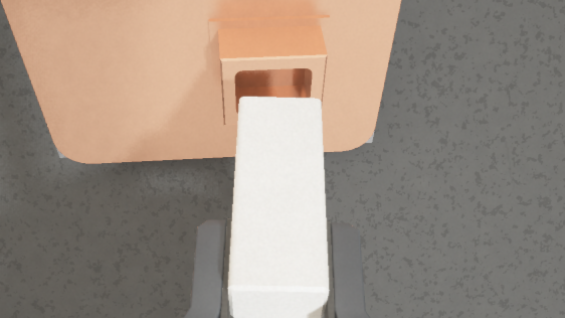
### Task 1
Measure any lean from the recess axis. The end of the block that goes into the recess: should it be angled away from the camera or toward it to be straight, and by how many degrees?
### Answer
Away from the camera, 4°
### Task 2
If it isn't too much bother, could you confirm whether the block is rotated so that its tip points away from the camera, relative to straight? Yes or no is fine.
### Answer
No
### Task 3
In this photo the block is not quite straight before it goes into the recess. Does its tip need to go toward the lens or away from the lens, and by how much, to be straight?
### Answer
Away from the lens, 4°
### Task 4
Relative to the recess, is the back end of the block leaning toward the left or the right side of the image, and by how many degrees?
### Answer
Toward the left side, 6 degrees
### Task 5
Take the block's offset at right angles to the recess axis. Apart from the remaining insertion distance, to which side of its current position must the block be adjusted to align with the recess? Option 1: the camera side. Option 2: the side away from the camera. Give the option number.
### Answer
2
